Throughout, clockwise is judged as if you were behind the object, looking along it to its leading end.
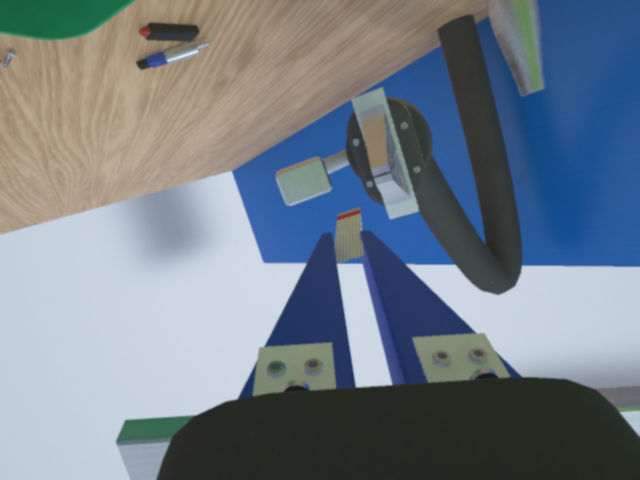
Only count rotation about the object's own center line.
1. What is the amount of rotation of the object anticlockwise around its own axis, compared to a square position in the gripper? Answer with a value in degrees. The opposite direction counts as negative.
16
